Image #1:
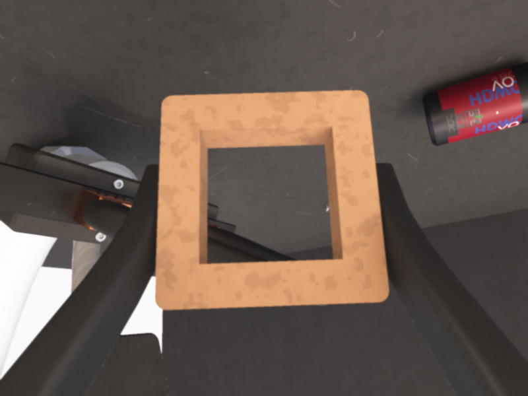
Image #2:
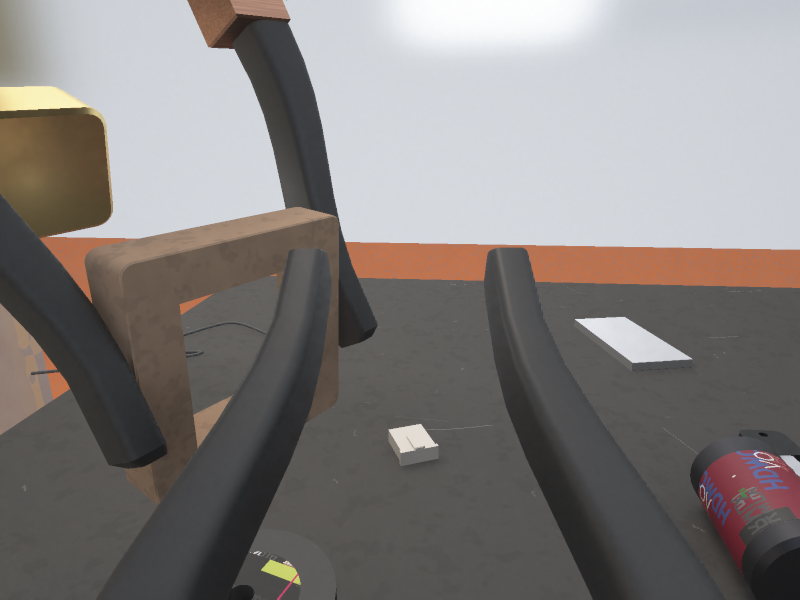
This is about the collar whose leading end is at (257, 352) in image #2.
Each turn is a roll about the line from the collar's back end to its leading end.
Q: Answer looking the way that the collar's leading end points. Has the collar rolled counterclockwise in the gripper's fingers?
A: Yes
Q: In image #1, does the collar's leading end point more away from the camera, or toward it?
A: Away
